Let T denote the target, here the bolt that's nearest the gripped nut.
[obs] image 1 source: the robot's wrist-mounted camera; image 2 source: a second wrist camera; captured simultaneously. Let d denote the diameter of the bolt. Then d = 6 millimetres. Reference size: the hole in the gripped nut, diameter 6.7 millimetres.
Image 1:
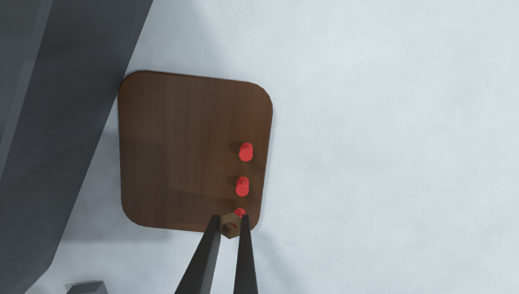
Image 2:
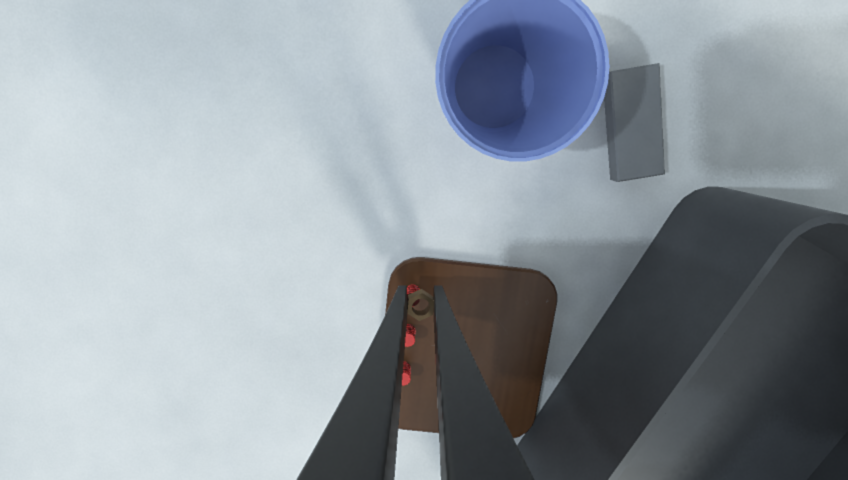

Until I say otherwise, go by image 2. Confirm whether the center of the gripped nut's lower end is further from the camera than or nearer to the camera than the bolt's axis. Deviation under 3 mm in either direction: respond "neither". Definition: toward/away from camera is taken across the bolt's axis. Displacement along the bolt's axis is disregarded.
neither
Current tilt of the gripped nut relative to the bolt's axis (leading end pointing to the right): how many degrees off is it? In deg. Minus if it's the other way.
-6
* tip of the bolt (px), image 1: (238, 223)
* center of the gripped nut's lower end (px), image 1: (232, 222)
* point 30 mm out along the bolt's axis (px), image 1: (233, 267)
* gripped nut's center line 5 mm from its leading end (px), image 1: (230, 228)
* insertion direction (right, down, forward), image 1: [0.00, -0.30, 0.95]
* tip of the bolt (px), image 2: (412, 299)
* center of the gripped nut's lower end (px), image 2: (419, 302)
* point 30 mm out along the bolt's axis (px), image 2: (409, 332)
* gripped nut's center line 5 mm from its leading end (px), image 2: (420, 307)
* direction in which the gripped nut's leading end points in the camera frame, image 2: [-0.10, -0.23, 0.97]
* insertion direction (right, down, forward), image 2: [0.00, -0.24, 0.97]
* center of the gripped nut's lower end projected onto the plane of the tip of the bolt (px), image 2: (419, 301)
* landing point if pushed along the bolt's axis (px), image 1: (232, 221)
